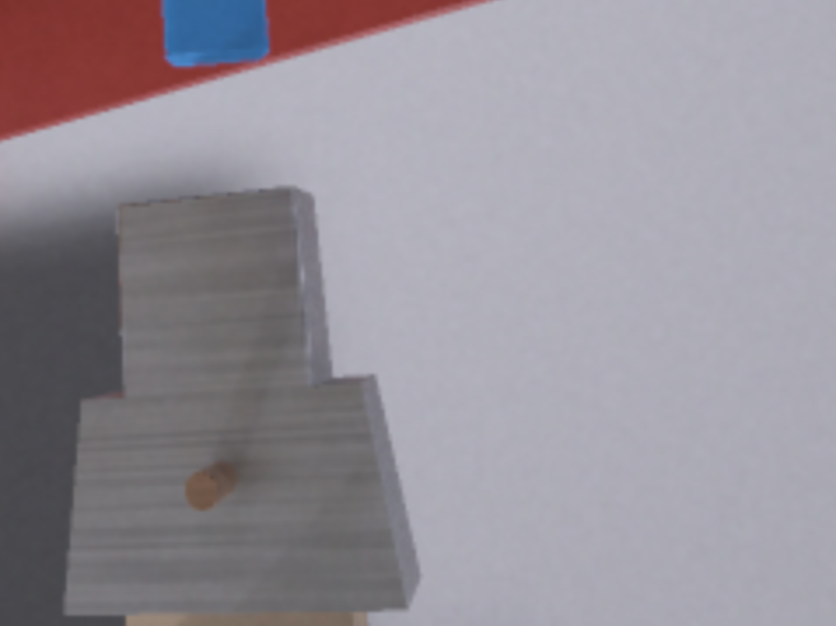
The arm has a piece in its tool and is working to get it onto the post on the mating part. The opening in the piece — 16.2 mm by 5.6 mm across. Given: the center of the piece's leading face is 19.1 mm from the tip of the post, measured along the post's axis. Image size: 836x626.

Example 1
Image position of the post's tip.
(218, 61)

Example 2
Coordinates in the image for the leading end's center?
(217, 199)

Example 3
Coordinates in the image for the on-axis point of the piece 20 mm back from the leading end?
(229, 365)

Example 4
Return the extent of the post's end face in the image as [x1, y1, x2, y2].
[174, 57, 262, 66]

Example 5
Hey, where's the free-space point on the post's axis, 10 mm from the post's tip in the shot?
(223, 132)

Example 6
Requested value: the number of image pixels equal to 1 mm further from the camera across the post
1.6

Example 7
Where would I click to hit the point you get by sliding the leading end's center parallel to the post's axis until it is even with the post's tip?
(207, 57)

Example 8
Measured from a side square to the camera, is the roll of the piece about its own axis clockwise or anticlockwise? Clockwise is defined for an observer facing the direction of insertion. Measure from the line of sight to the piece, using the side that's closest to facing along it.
anticlockwise

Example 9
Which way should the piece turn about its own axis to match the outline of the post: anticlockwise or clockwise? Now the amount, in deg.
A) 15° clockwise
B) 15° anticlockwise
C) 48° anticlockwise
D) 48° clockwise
A

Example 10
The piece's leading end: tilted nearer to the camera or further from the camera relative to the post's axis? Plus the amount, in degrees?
0°

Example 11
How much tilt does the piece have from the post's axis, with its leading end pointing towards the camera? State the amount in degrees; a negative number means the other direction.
0

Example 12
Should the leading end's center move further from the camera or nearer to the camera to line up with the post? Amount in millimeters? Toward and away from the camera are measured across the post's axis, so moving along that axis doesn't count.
Hard to tell from this view: somewhere between 1 mm further and 11 mm further. A closer look or another angle would help.
